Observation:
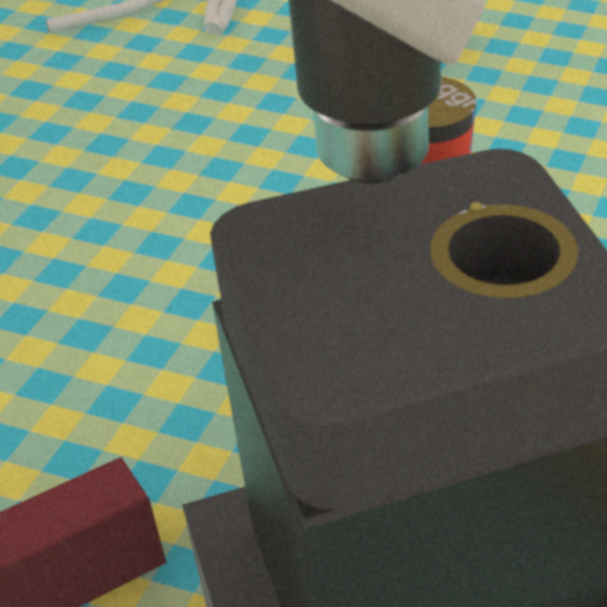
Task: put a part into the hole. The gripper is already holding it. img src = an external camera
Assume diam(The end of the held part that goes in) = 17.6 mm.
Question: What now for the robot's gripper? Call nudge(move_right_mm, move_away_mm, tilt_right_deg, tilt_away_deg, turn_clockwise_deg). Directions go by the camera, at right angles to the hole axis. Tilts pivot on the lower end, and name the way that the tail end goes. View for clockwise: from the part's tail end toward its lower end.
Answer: nudge(21.0, -6.6, 0, 0, 0)
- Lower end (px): [373, 161]
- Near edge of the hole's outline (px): [506, 285]
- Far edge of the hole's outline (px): [501, 215]
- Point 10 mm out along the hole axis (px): [506, 199]
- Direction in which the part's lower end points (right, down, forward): [-0.02, 0.72, 0.70]
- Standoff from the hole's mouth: 12.8 mm
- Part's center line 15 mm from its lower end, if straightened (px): [369, 78]
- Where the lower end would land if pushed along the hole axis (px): [376, 224]
